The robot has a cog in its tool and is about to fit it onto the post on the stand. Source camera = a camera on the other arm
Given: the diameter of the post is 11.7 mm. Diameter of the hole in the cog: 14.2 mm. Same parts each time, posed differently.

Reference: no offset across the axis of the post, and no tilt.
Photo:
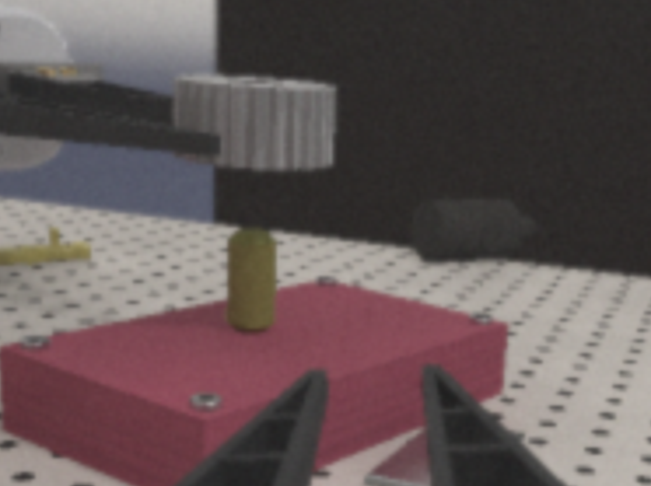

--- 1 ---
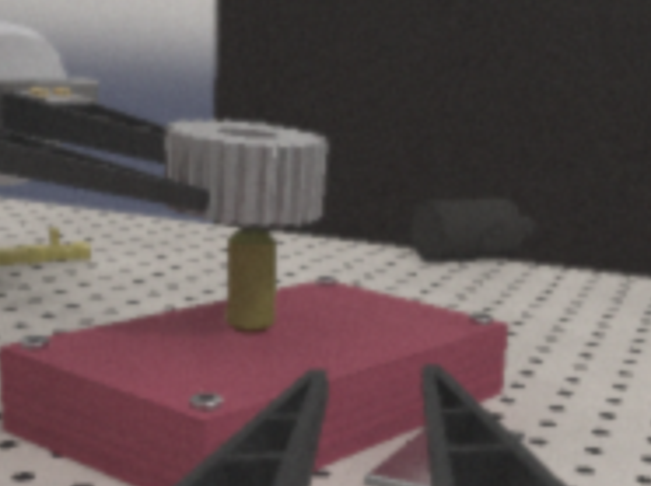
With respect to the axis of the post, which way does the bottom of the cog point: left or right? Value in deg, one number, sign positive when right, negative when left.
-2

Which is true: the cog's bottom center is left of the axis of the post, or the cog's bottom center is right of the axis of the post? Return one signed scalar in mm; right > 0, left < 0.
-2.2
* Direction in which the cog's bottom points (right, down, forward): [-0.12, 0.94, 0.32]

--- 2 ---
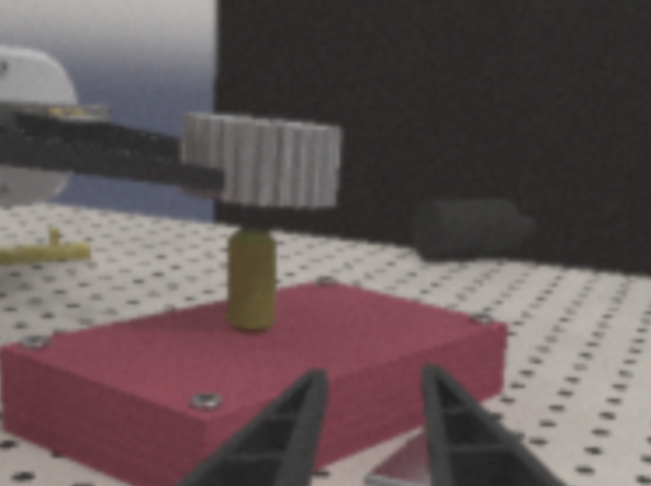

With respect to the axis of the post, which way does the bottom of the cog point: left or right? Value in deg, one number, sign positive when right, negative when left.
-2

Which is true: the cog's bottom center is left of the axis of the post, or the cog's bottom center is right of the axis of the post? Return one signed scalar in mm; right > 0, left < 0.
1.2
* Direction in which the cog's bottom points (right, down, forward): [-0.10, 0.97, 0.23]

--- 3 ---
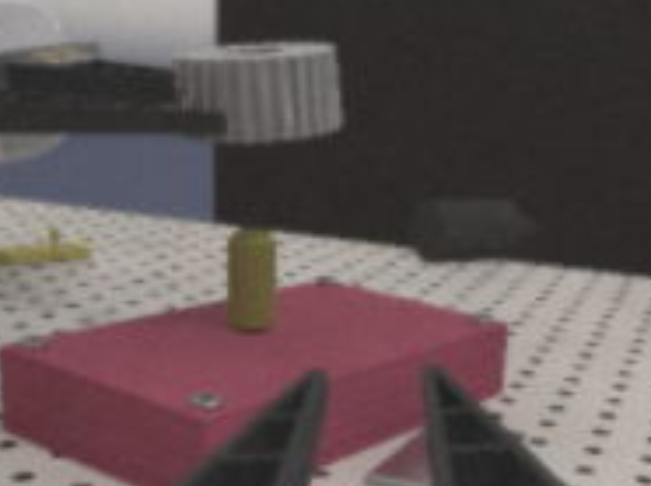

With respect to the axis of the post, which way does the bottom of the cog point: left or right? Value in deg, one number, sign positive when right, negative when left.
7

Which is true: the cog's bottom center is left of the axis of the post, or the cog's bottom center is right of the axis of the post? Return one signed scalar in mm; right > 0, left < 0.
1.8
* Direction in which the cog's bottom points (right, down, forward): [0.04, 0.93, 0.37]

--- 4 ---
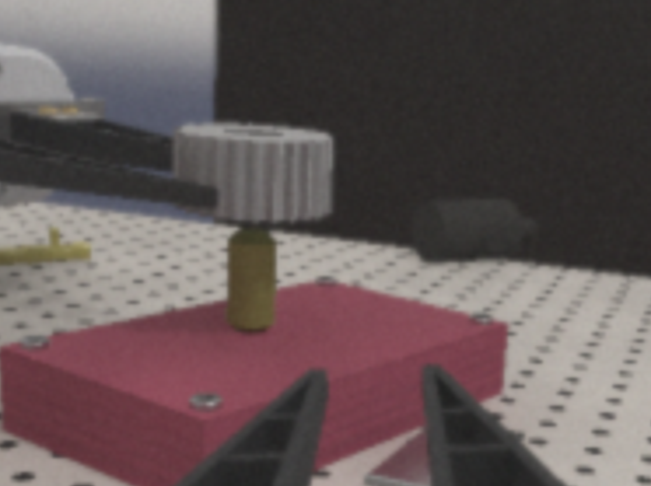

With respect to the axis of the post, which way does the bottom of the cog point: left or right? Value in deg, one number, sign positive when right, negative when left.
0

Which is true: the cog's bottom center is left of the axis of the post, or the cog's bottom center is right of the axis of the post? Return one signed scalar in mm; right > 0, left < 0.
-0.1
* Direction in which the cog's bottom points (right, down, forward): [-0.07, 0.95, 0.30]

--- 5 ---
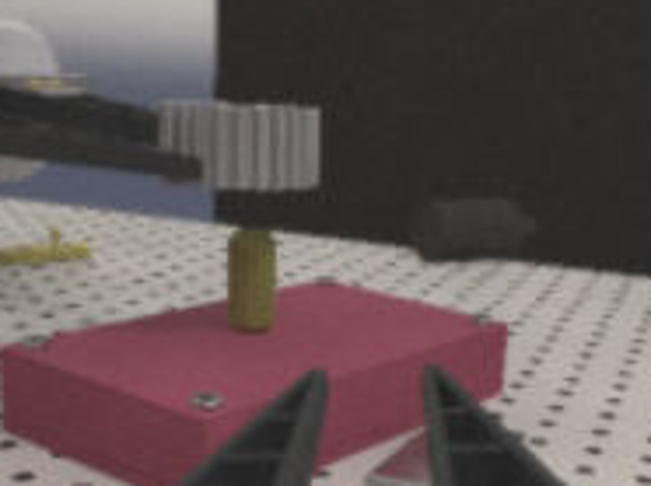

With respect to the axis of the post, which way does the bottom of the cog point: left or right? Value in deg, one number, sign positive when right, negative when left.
1

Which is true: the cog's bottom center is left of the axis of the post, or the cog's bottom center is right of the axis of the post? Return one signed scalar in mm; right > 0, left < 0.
-3.4
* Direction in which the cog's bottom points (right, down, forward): [-0.05, 0.97, 0.24]

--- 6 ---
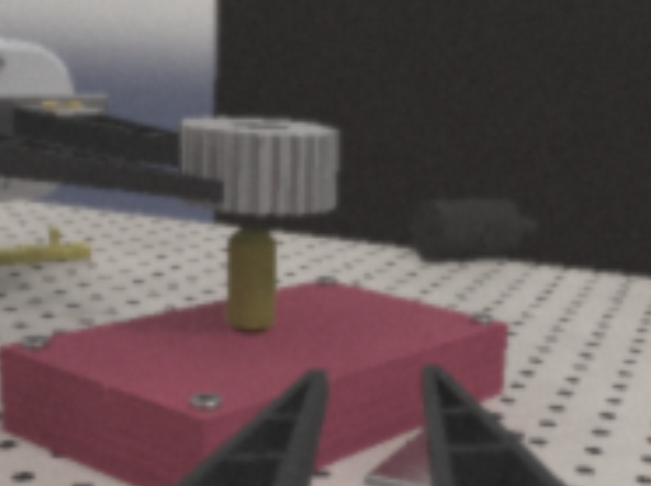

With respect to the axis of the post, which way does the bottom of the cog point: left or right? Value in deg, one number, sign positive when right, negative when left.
0

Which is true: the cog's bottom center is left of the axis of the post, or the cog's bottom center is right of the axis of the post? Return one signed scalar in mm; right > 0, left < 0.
1.1
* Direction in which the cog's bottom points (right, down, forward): [-0.07, 0.95, 0.30]

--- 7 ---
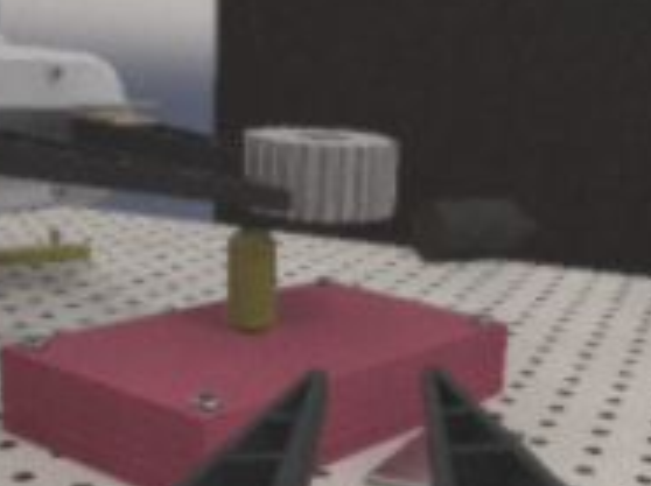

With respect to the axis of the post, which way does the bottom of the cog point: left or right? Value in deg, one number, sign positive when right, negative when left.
0

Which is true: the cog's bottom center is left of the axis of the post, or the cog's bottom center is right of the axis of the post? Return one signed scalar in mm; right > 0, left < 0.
15.8
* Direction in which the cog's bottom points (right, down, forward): [-0.07, 0.95, 0.30]
